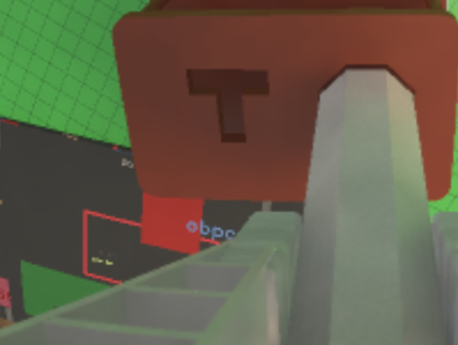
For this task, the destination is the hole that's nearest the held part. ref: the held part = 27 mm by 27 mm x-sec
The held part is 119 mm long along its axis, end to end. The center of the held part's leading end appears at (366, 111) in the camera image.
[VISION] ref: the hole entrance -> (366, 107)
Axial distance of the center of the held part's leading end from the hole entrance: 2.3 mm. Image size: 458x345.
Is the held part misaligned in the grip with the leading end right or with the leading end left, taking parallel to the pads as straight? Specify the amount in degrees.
0°
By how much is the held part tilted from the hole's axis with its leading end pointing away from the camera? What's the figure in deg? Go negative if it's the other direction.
0
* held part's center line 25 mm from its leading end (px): (366, 155)
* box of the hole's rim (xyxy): [318, 64, 414, 148]
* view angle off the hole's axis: 27°
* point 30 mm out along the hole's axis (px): (366, 161)
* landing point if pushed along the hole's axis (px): (366, 107)
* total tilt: 0°
